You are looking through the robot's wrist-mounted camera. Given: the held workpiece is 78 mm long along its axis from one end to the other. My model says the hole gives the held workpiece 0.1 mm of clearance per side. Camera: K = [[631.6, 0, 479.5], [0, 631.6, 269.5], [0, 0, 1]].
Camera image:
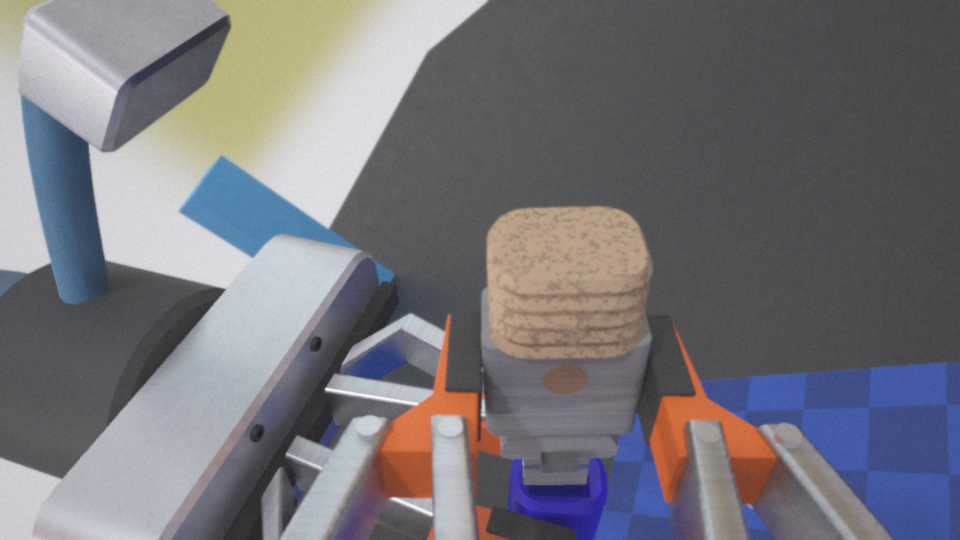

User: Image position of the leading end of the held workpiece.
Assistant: [553, 466]
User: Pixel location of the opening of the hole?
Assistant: [558, 476]
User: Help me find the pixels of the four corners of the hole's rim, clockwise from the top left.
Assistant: [527, 456], [586, 458], [590, 497], [528, 495]
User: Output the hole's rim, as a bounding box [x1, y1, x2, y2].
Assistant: [527, 456, 590, 497]
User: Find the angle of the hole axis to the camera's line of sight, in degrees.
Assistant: 30 deg
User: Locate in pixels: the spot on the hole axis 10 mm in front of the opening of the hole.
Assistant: [562, 457]
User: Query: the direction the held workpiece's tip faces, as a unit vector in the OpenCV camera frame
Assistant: [0.04, 0.76, 0.65]
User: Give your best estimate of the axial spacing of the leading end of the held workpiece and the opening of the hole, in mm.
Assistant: 4.8 mm
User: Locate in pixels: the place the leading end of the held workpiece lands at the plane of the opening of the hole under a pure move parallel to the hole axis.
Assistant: [551, 475]
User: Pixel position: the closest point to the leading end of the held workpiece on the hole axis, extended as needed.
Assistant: [560, 467]
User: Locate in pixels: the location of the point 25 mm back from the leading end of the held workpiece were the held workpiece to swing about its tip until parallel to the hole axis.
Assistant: [562, 413]
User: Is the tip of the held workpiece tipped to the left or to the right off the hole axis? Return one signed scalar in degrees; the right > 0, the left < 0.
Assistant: 3
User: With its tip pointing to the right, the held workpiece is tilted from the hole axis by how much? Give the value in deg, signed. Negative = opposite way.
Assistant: 3
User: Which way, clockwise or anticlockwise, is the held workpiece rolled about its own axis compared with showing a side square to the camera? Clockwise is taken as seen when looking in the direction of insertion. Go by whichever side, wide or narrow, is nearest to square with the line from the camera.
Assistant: Anticlockwise
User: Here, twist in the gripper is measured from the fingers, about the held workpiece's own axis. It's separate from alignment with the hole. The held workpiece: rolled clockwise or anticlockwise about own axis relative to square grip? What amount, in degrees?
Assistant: 0 deg
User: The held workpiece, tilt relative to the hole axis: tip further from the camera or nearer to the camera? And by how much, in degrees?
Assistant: Nearer, 2 deg
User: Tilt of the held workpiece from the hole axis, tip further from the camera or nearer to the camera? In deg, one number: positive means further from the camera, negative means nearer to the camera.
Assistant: -2
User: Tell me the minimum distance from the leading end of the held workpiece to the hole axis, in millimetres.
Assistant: 1.9 mm
